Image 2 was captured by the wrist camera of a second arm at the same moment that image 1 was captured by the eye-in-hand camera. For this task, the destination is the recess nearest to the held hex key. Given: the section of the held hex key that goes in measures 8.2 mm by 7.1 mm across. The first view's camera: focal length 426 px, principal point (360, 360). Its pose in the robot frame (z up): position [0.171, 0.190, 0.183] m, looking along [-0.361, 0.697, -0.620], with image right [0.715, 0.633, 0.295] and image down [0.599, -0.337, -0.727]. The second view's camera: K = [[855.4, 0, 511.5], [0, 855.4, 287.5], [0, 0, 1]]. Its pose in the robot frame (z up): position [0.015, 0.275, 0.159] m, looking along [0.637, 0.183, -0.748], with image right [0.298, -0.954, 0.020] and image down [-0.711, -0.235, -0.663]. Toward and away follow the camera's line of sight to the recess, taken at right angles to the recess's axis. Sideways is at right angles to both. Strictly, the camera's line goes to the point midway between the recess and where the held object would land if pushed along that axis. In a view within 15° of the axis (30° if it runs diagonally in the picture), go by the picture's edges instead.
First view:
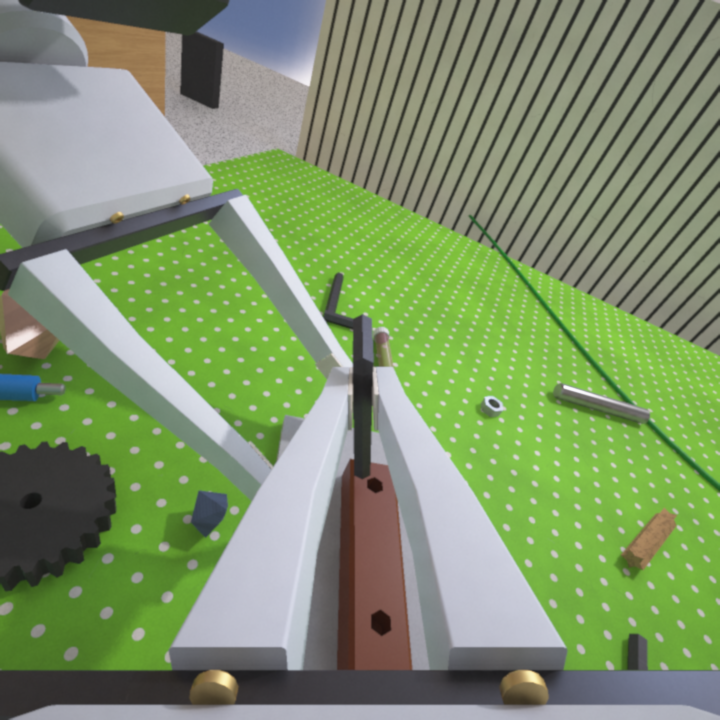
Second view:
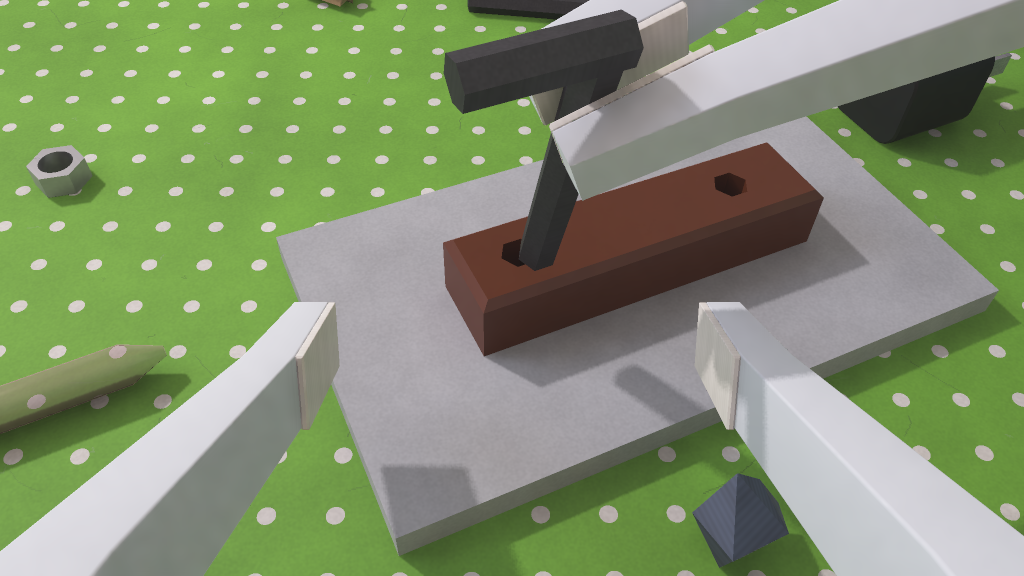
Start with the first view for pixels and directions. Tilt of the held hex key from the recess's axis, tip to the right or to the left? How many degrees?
16° right
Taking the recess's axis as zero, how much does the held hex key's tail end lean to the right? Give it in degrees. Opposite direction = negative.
-16
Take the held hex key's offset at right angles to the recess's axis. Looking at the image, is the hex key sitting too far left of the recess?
Yes
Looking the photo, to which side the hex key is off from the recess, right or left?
Left
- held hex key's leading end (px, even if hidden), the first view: (362, 472)
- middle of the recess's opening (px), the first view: (374, 485)
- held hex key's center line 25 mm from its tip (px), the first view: (362, 434)
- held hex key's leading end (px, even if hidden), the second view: (536, 254)
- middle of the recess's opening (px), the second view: (519, 252)
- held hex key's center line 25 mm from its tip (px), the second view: (556, 190)
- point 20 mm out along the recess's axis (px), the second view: (522, 183)
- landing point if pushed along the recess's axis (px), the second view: (535, 278)
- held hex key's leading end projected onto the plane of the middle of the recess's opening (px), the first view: (357, 481)
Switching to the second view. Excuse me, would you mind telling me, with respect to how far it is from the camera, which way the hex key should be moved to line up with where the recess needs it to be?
Farther from the camera
